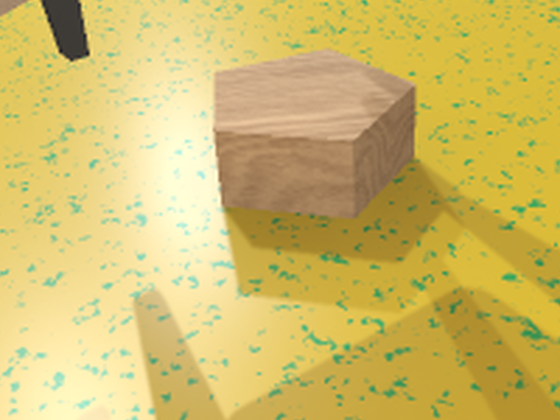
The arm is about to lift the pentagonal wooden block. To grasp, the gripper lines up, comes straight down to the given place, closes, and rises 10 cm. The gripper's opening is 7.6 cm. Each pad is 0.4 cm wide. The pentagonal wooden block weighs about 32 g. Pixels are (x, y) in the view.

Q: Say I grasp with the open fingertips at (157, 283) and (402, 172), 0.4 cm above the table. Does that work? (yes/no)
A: no
